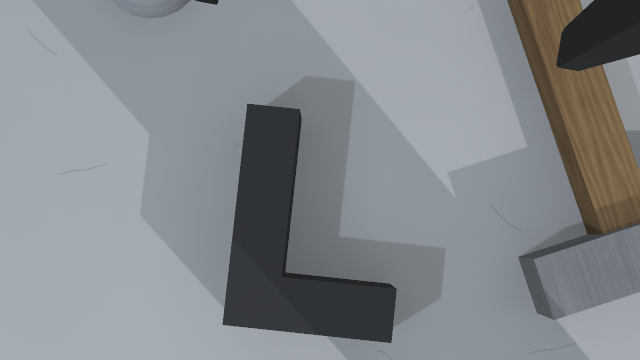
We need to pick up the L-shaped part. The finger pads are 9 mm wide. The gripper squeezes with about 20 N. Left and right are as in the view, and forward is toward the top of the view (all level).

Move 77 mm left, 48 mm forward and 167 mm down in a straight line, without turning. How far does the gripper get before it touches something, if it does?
All the way
